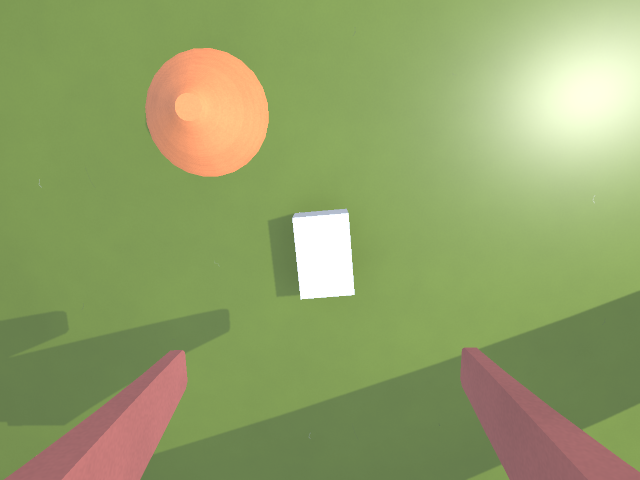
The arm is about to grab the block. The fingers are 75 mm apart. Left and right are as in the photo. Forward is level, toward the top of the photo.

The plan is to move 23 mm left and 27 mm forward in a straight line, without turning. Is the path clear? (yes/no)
yes
